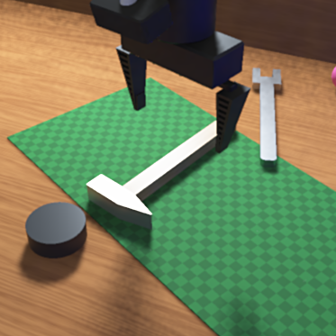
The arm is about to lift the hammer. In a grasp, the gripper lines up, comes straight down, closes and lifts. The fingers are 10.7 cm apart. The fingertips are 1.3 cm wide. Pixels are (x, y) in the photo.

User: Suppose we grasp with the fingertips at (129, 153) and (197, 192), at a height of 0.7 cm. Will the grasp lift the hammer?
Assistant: Yes.
